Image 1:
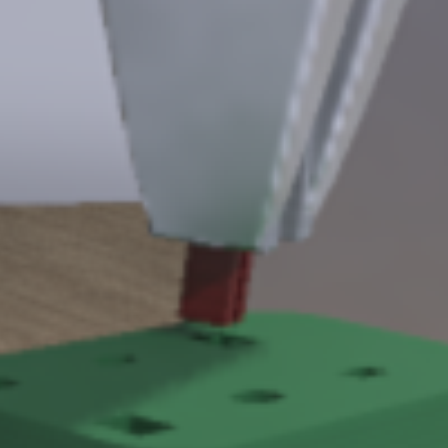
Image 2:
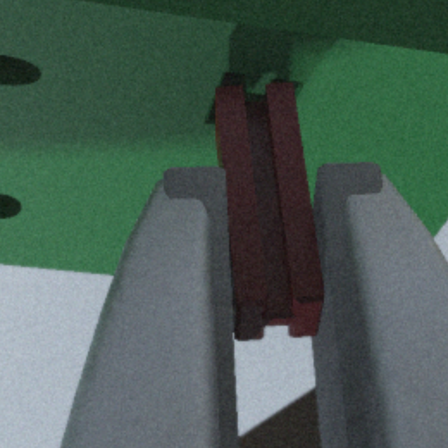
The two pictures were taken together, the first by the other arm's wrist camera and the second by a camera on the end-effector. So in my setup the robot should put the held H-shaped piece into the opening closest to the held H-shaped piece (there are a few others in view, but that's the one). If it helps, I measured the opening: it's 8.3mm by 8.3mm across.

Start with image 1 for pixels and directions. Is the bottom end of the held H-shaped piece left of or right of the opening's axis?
Left
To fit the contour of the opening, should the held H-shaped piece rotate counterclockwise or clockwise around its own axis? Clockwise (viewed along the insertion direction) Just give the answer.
Clockwise
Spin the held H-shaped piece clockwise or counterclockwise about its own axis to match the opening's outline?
Clockwise
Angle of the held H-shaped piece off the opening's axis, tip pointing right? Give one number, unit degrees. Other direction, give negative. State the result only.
-2
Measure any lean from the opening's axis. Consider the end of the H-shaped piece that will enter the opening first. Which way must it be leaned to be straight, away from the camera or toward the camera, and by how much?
Away from the camera, 2°
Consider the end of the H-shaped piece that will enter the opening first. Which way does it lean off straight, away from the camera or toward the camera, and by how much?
Toward the camera, 2°
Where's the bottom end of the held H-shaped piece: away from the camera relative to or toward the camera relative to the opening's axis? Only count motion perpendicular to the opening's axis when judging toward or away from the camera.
Away
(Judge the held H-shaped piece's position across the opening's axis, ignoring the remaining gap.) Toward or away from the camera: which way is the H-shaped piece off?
Away from the camera
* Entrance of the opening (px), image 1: (224, 339)
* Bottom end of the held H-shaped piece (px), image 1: (210, 321)
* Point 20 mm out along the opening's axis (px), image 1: (237, 210)
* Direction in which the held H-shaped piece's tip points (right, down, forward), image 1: [-0.12, 0.95, 0.28]
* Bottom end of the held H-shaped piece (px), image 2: (252, 105)
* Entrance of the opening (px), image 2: (252, 103)
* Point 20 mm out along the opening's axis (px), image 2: (263, 260)
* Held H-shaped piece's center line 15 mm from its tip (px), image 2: (267, 226)
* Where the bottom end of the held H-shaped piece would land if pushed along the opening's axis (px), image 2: (251, 88)
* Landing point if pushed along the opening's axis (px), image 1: (209, 336)
